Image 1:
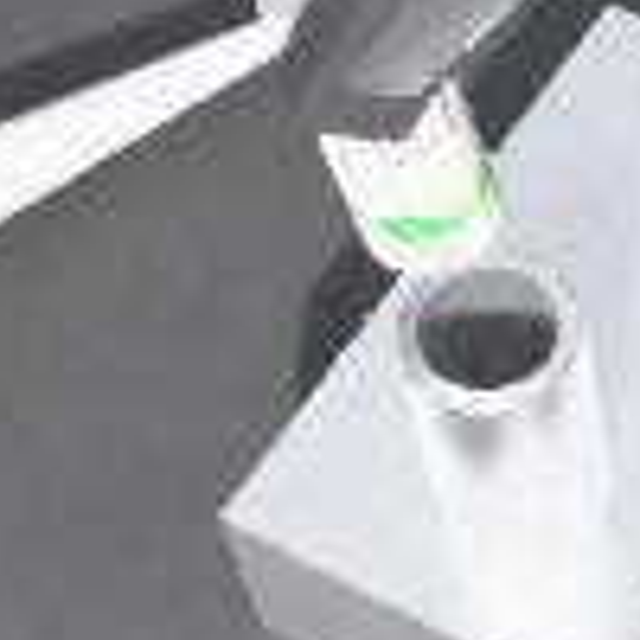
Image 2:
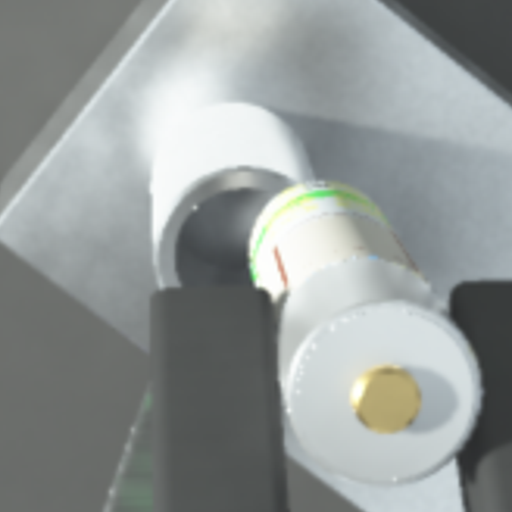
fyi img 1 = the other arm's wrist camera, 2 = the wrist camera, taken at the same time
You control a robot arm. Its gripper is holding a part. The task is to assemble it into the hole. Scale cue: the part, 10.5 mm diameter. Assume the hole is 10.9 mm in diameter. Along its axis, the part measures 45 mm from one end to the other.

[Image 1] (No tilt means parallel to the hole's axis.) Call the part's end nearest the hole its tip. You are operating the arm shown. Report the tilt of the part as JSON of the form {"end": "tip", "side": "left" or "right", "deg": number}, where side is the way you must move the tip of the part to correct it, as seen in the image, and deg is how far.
{"end": "tip", "side": "left", "deg": 5}
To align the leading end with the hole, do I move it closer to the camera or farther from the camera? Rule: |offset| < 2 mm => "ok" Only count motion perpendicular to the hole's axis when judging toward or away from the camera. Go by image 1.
Closer
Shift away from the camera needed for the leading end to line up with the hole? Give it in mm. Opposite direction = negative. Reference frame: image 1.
-5.6
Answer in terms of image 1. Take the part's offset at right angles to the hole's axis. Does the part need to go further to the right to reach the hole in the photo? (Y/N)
Y
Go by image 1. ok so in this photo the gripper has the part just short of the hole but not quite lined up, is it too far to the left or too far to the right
too far to the left
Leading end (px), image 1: (433, 215)
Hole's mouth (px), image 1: (488, 328)
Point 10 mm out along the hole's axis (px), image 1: (471, 258)
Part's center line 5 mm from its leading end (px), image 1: (418, 178)
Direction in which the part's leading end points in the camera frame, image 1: [0.05, 0.50, 0.87]
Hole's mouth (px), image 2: (244, 256)
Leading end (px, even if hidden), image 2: (321, 251)
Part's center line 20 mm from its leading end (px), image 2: (345, 305)
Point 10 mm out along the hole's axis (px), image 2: (250, 291)
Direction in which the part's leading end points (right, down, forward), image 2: [-0.02, -0.21, 0.98]
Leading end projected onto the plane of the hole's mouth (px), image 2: (313, 223)
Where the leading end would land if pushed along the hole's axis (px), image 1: (448, 273)
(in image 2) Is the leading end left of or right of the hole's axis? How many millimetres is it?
5.8 mm right
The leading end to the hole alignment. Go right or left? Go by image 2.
Left
